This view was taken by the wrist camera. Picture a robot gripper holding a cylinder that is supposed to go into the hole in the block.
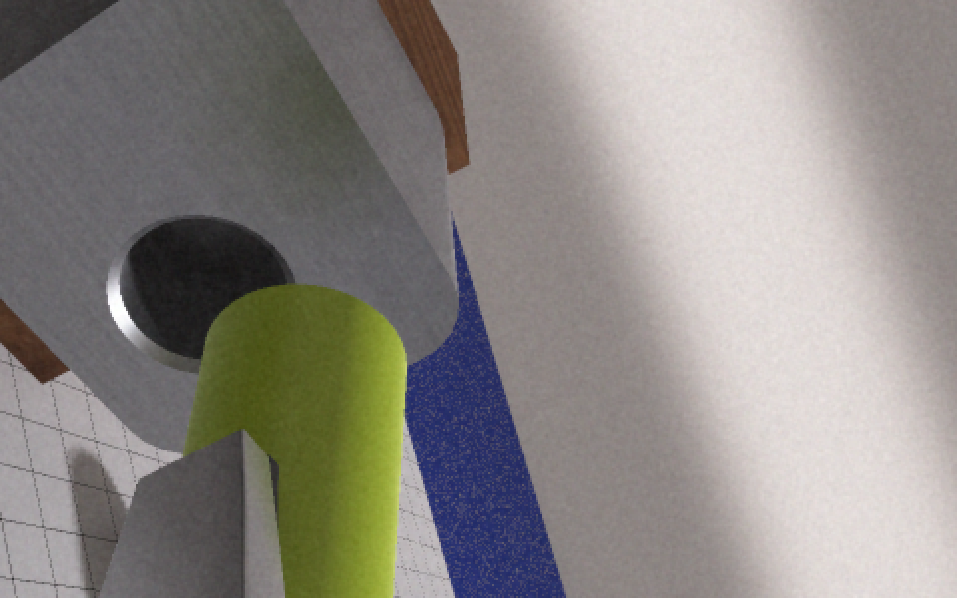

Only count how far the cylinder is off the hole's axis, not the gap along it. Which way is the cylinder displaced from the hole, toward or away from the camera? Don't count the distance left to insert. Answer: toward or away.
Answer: toward
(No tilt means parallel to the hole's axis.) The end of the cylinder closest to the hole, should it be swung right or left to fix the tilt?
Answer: It should be swung left.
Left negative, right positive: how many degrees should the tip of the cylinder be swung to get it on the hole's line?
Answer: -3°
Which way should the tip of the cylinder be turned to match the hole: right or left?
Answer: Left
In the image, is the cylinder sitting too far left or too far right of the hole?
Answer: Right
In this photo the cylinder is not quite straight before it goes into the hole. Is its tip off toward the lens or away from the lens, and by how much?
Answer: Toward the lens, 5°
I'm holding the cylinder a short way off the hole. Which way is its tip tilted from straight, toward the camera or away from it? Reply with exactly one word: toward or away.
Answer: toward
